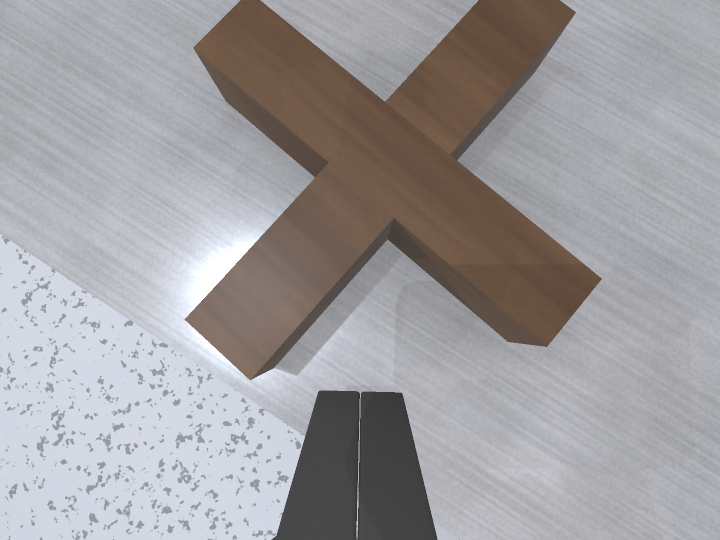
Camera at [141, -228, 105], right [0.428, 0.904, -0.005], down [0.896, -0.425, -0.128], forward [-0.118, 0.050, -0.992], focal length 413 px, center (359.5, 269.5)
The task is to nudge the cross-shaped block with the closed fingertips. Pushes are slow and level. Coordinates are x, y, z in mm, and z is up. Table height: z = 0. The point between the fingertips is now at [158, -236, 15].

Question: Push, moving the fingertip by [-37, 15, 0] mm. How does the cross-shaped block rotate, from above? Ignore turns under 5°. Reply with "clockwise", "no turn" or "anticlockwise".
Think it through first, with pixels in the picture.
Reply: The push goes from [359, 414] to [348, 227].
In the picture, it goes mostly up.
The center of mass is at [386, 177]. Projected to the push's height, it's at [387, 170].
The push's line passes left of the center of mass.
Pushing up, left of the center of mass, turns it clockwise.
Answer: clockwise

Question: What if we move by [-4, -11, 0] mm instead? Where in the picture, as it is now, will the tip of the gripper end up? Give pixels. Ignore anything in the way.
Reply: [303, 421]

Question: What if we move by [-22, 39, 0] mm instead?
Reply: [477, 240]
